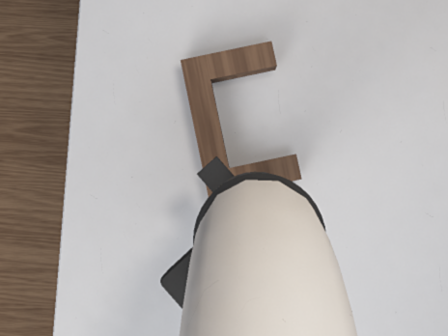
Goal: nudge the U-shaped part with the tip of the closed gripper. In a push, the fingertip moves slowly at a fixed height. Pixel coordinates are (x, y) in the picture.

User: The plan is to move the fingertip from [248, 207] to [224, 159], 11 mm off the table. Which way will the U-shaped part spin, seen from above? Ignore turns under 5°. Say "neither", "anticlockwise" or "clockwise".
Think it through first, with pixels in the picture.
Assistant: In the picture, it goes mostly up.
The center of mass is at [229, 122].
The push's line passes left of the center of mass.
Pushing up, left of the center of mass, turns it clockwise.
Answer: clockwise
